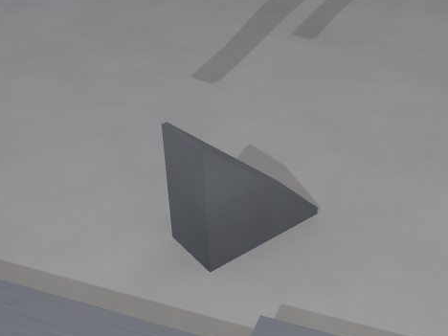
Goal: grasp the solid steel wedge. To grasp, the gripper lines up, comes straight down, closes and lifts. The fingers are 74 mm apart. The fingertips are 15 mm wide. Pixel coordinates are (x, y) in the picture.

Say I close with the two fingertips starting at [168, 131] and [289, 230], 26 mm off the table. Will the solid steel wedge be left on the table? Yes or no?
No
